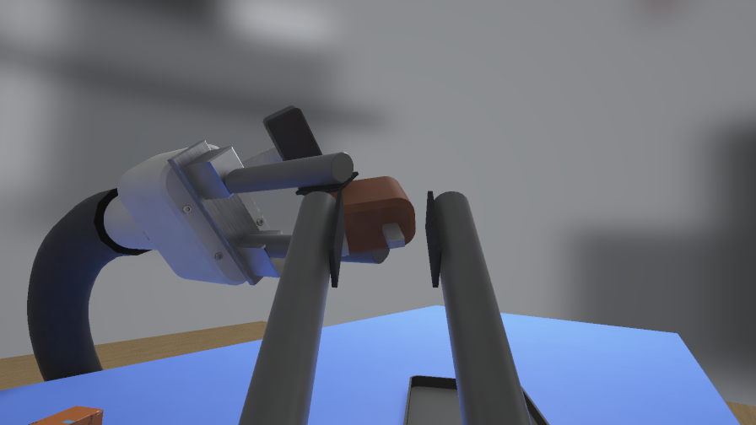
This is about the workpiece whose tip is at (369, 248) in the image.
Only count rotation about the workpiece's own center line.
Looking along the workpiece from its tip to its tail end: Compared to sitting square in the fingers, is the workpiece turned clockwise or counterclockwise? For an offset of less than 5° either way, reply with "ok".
Clockwise
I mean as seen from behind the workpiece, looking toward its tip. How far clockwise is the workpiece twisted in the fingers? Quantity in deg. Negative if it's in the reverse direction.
-17.1
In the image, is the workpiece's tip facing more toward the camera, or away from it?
Toward
